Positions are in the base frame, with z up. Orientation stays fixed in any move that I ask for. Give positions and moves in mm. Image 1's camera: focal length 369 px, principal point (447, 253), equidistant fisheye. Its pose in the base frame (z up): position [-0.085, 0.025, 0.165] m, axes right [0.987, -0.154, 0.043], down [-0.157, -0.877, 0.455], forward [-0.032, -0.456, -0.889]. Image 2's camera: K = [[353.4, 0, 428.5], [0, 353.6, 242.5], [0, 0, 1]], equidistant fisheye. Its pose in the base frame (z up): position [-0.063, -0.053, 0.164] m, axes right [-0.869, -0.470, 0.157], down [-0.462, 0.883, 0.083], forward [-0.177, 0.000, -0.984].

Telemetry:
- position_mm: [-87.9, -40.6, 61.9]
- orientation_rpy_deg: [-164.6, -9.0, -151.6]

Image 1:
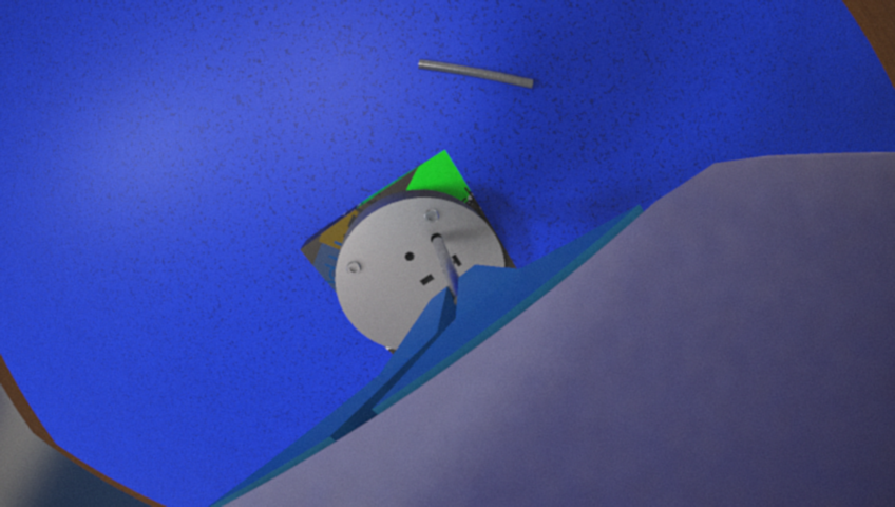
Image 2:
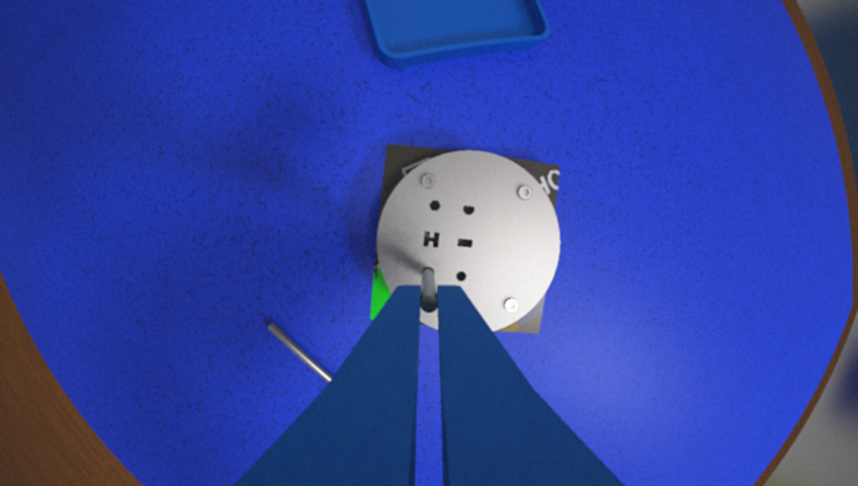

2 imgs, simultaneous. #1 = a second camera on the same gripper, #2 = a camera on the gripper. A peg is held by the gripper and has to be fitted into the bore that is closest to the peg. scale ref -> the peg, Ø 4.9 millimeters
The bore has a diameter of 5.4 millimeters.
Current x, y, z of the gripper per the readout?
[-87.9, -40.6, 61.9]
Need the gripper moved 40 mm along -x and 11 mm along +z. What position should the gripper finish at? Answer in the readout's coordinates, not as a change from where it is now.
[-127.9, -40.6, 72.9]
